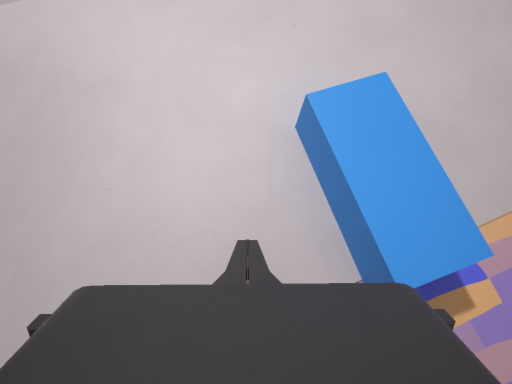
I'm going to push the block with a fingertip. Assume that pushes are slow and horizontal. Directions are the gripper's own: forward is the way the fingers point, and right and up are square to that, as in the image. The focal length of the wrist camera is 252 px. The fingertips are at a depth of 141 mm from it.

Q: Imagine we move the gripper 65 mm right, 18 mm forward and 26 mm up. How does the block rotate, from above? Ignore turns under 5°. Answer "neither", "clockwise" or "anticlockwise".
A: neither

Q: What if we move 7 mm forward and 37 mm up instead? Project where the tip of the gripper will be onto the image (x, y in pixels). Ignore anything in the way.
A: (247, 177)

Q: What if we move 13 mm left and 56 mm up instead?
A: (221, 143)
